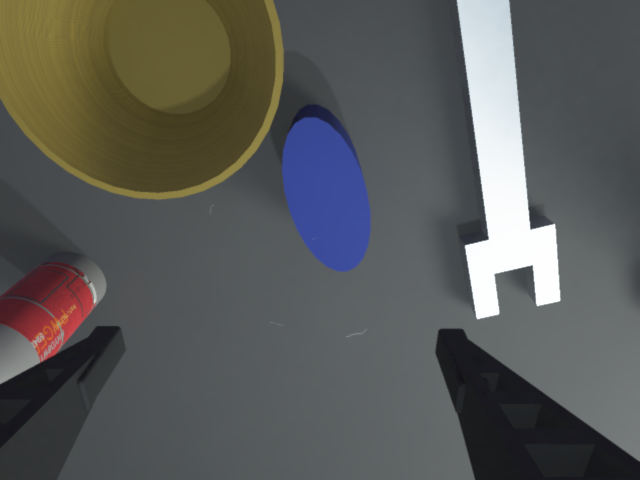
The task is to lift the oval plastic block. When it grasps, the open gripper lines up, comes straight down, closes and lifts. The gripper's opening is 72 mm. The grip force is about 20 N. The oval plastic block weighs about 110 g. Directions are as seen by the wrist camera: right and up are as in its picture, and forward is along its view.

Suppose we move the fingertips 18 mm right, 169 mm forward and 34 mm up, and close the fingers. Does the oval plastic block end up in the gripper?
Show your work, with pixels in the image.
Open fingertips: (275, 221) and (392, 222)
Their height above the table: 14 mm
Way in: clear.
The fingers overlap it by 30 mm from their tips.
Width at the pads: 37 mm
Once gripped, the pads press on it about 15° from head-on.
Weight: about 110 g
Center of mass: (327, 187), 25 mm horizontally from the middle of where it's gripped
The pads can hold that.
Answer: Yes

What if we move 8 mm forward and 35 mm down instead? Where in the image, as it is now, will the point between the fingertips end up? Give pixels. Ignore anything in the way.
(282, 471)

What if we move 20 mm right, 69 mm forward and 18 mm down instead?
(349, 346)

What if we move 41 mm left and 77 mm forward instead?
(196, 296)

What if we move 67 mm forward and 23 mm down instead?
(295, 360)

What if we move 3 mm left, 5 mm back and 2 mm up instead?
(262, 337)

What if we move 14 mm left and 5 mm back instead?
(214, 344)

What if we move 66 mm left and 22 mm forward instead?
(52, 321)
